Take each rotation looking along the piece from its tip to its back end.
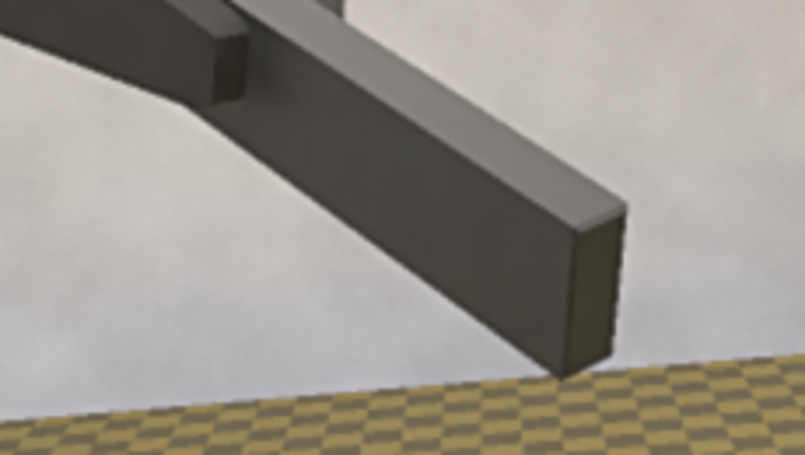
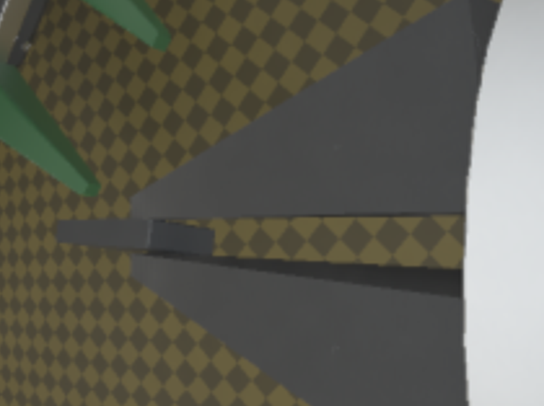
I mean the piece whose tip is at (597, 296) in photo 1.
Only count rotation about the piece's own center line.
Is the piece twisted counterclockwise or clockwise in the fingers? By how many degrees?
9 degrees counterclockwise
